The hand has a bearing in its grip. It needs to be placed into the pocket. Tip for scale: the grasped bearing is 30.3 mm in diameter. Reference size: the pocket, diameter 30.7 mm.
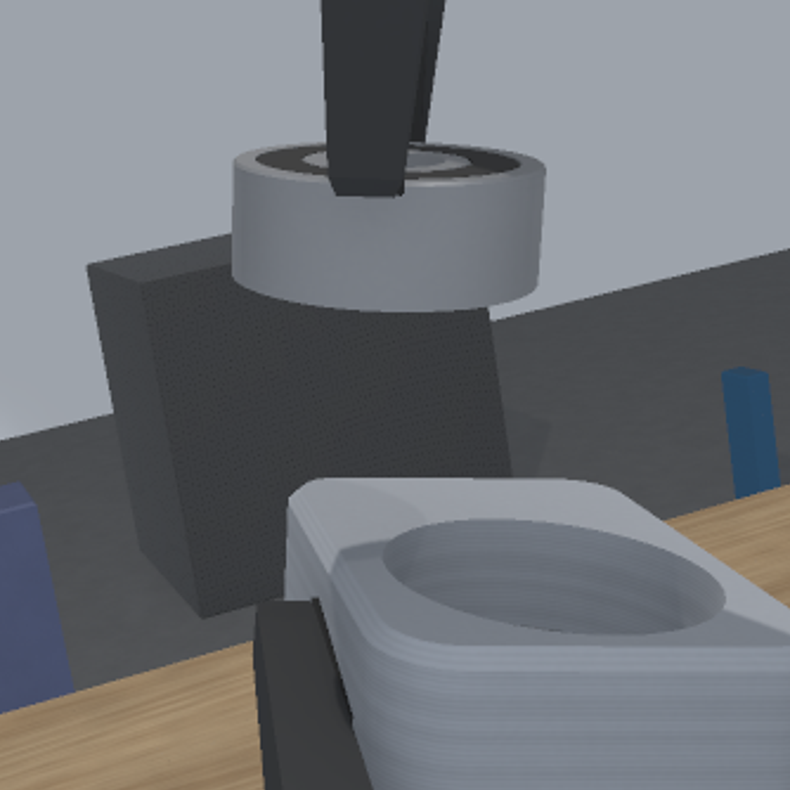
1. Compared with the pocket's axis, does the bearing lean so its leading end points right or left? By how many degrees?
0 degrees
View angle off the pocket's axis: 71 degrees
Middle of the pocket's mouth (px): [547, 570]

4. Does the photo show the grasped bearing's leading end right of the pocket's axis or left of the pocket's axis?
Left

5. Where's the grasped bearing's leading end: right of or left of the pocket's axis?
Left

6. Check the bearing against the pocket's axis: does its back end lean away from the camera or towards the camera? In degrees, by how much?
Towards, 6 degrees

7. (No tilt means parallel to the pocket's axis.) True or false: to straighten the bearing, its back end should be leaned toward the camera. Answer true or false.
false
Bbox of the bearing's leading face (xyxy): [231, 244, 537, 311]
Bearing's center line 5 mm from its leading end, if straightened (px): [383, 225]
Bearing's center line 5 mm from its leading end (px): [383, 225]
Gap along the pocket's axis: 26.4 mm

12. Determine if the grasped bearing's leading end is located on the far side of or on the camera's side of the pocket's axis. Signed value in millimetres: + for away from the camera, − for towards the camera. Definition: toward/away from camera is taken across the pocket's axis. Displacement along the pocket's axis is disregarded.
8.0

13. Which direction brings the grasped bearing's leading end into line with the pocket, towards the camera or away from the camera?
Towards
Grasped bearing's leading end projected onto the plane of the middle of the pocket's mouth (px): [369, 525]
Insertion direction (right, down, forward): [-0.02, 0.99, 0.14]
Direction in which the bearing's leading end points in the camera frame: [0.01, 0.97, 0.24]
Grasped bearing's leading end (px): [381, 274]
